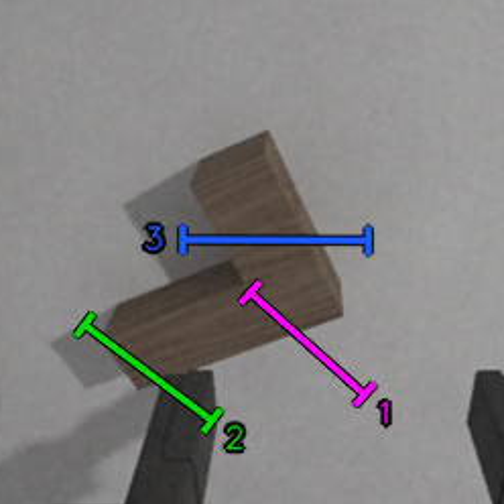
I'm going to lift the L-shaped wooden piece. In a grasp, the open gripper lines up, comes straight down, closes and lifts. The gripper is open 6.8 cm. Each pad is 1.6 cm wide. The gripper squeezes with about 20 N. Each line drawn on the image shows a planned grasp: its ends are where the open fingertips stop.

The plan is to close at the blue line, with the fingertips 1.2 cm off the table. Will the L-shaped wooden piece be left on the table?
No.
